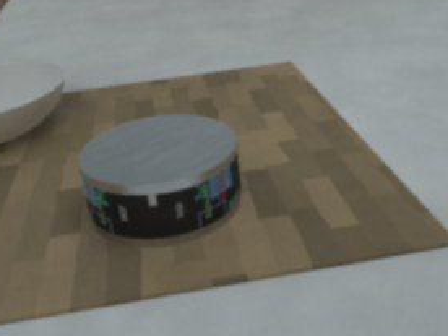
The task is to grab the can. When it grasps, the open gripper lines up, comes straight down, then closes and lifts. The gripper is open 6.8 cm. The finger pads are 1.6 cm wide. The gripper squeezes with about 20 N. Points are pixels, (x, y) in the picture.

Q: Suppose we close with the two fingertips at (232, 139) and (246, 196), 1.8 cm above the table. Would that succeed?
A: No.
